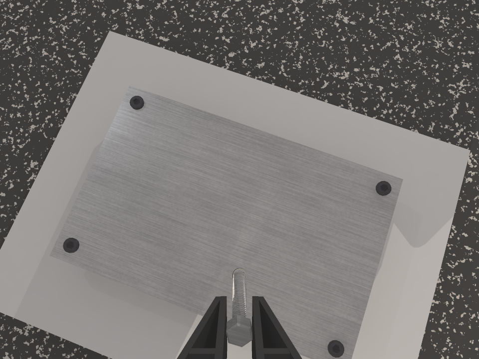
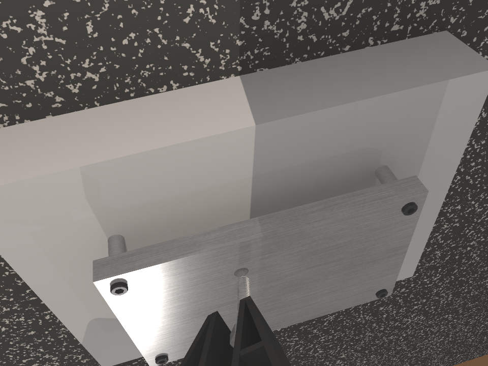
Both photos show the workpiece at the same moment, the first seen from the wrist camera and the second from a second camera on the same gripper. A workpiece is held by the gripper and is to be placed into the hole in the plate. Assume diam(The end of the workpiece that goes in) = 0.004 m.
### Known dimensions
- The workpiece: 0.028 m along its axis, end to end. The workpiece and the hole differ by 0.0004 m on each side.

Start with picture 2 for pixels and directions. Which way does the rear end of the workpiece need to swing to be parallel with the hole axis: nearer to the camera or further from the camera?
Further

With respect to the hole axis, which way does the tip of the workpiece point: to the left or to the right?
Right

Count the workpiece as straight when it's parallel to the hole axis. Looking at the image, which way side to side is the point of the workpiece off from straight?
Right

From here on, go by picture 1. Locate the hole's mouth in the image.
(239, 275)

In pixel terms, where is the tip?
(239, 275)

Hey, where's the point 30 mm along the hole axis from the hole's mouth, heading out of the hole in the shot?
(237, 275)

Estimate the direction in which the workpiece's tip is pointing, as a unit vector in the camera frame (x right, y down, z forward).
[0.00, -0.30, 0.95]

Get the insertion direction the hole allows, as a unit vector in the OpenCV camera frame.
[0.01, 0.23, 0.97]

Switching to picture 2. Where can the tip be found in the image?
(244, 280)

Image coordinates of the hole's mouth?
(241, 272)

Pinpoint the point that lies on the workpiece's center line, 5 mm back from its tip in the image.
(244, 289)

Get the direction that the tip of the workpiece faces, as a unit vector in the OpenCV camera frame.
[0.00, -0.30, 0.95]

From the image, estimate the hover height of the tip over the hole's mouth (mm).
3.1 mm

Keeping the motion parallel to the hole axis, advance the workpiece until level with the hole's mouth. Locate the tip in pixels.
(241, 272)

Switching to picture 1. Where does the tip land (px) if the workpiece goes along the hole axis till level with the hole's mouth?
(239, 275)
